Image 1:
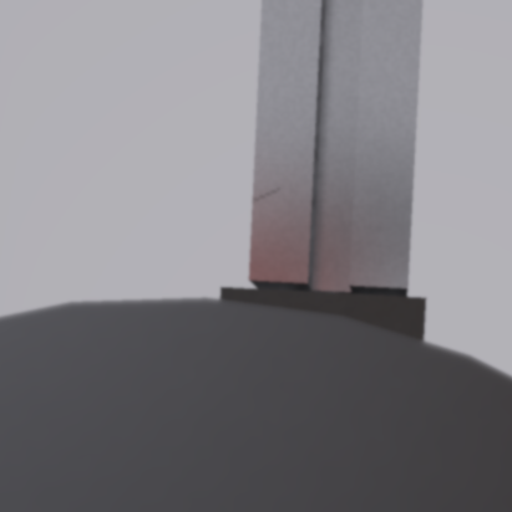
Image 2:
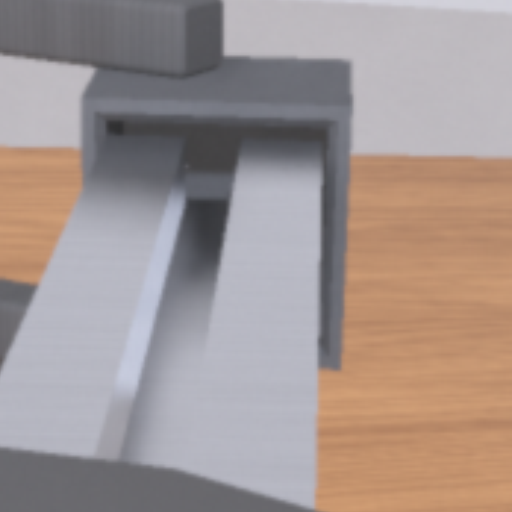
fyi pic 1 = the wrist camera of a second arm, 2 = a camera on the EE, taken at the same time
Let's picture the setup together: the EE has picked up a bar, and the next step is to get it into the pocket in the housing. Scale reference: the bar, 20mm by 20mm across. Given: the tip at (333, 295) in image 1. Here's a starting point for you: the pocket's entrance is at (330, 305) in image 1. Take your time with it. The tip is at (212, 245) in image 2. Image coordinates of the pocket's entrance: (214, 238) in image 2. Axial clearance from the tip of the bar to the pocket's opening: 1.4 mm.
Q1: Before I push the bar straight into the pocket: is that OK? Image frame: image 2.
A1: Yes. It's lined up and straight, so push it straight in.
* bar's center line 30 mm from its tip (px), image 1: (344, 74)
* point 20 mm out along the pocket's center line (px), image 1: (338, 159)
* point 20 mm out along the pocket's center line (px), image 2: (202, 297)
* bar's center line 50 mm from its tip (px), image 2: (178, 421)
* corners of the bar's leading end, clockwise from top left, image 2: (106, 134), (322, 141), (314, 351), (108, 344)
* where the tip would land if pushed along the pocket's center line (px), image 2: (213, 241)
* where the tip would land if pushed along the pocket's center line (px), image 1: (333, 305)
